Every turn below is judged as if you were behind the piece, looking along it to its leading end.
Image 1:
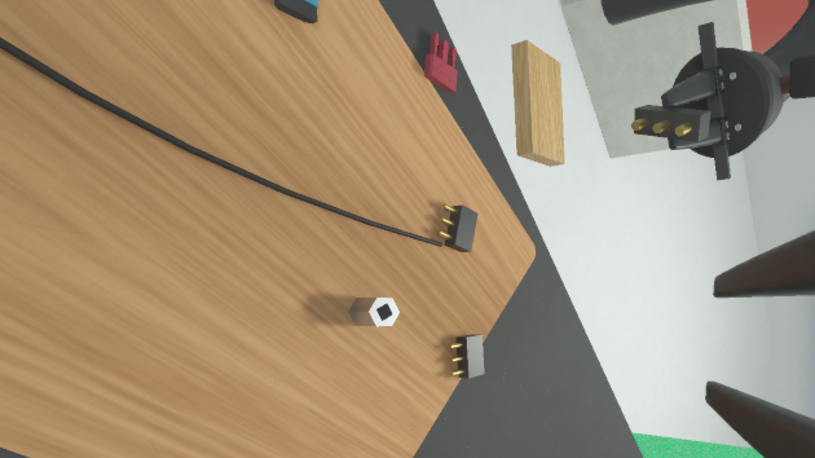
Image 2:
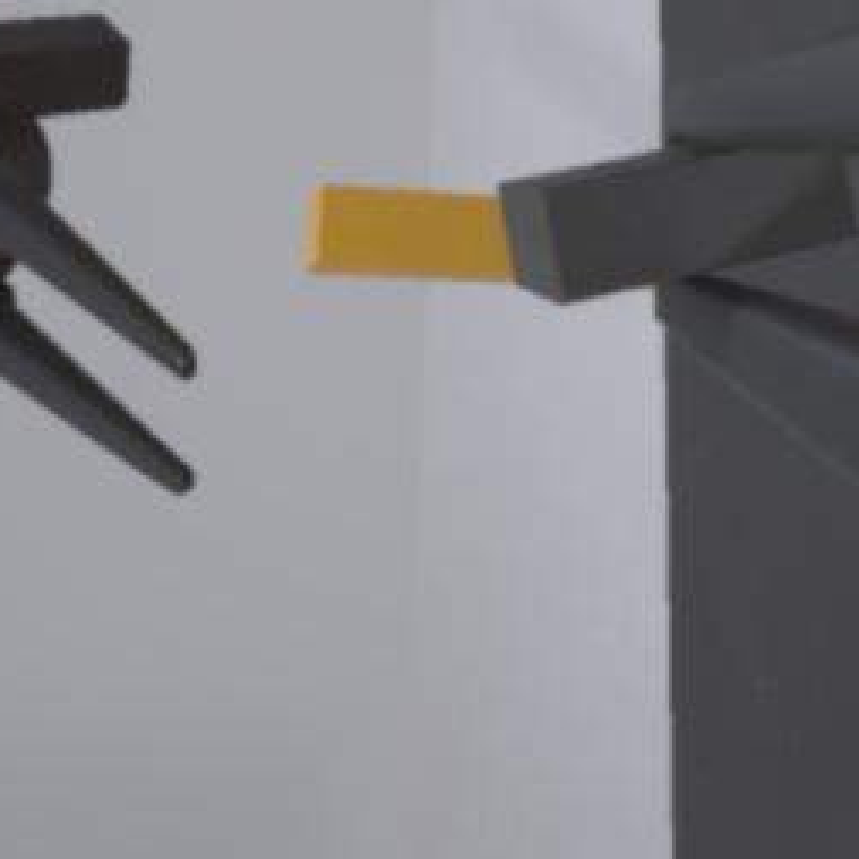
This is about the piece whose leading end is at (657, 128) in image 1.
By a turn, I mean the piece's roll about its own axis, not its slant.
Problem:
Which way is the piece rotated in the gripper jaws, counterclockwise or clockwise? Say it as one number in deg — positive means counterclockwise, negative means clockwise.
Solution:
15.2
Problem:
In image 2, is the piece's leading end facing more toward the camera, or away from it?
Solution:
away
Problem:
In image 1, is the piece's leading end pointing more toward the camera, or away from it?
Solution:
toward
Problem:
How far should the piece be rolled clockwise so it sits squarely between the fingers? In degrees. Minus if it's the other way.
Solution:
15.2
